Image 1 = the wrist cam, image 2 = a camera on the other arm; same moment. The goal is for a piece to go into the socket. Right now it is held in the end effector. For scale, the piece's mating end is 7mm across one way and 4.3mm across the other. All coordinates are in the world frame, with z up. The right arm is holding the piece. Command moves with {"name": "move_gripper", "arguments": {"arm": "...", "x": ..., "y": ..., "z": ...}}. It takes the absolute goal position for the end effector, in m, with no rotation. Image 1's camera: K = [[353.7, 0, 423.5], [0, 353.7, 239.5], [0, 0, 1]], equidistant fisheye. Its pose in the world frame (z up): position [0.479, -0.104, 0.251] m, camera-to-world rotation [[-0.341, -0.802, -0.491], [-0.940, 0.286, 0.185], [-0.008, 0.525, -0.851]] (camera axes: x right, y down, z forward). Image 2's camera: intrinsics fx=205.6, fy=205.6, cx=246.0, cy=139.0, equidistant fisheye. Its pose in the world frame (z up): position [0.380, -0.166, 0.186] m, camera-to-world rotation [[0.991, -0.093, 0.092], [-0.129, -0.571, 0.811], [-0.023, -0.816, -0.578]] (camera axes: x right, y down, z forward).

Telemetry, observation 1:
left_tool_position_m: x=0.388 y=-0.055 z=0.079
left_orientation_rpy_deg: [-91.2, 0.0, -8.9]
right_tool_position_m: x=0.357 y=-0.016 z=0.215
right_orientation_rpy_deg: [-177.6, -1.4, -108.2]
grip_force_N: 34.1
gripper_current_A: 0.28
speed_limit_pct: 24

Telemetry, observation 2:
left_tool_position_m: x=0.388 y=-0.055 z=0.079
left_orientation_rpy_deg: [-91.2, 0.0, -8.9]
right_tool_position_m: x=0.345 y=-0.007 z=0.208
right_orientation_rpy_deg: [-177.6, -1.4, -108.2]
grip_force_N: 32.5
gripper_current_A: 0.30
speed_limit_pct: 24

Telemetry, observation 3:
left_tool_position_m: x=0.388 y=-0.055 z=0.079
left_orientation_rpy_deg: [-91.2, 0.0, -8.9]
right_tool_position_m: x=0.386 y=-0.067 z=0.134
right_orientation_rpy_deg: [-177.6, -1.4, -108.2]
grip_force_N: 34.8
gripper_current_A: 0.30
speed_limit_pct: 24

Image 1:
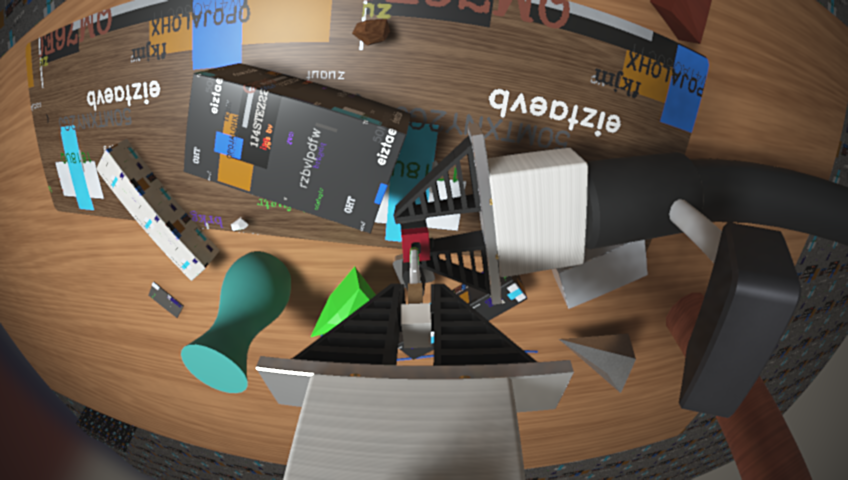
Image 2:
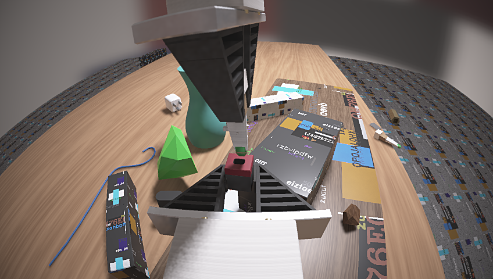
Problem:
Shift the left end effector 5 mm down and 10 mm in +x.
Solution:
{"name": "move_gripper", "arguments": {"arm": "left", "x": 0.398, "y": -0.055, "z": 0.074}}
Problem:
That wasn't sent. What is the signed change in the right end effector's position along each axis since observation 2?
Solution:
x=0.041 y=-0.060 z=-0.074
